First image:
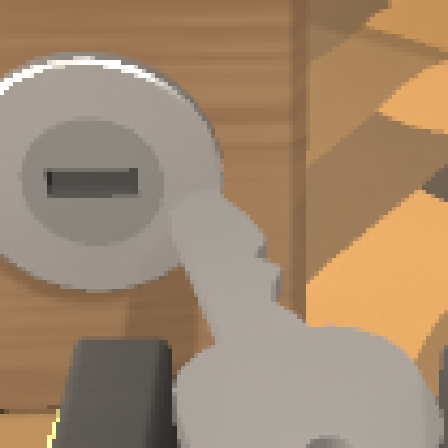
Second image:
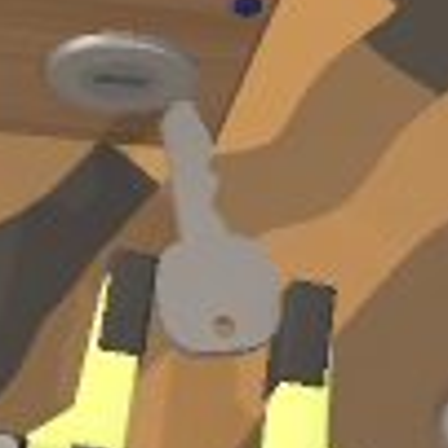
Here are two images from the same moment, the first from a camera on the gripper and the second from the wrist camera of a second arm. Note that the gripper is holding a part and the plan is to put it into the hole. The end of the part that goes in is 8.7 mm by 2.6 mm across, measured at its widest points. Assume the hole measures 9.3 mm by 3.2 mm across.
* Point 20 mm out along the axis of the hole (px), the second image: (113, 181)
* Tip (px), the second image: (182, 103)
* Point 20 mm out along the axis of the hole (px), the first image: (83, 290)
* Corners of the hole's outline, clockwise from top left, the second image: (95, 73), (147, 78), (145, 86), (93, 82)

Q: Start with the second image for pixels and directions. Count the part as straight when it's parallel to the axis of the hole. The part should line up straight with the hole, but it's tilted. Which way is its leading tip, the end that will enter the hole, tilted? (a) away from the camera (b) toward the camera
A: b

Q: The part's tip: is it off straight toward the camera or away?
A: Toward, by 3°.
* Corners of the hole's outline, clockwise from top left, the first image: (45, 170), (137, 168), (139, 196), (48, 198)
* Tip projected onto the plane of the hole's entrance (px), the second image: (183, 88)
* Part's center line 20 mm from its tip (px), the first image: (255, 309)

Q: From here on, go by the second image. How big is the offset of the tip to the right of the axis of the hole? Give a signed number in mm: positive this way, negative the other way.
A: +11.3

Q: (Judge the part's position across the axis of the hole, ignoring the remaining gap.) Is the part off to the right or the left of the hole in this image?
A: The right
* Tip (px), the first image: (204, 201)
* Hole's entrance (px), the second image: (120, 80)

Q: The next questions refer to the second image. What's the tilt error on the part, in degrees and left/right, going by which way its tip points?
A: 12° left

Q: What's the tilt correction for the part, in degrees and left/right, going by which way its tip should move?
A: 12° right
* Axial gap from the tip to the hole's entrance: 3.2 mm
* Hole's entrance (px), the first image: (92, 183)
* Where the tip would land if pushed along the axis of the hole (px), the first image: (204, 186)
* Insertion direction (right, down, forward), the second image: [0.11, -0.95, 0.30]

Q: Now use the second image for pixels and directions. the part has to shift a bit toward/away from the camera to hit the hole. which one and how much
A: toward, 2.0 mm

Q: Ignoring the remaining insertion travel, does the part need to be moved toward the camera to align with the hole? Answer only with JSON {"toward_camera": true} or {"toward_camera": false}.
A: {"toward_camera": true}

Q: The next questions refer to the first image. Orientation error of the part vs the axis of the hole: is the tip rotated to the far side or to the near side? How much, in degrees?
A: 0 degrees
